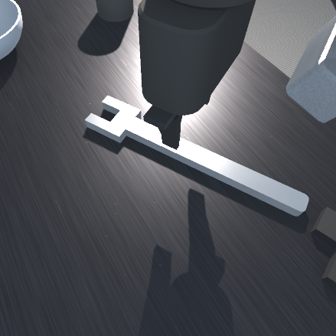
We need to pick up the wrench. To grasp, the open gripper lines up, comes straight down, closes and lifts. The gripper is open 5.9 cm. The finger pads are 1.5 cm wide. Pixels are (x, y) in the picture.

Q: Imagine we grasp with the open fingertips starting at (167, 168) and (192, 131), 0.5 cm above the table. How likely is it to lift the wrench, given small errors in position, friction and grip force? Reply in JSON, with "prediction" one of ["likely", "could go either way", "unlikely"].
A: {"prediction": "likely"}
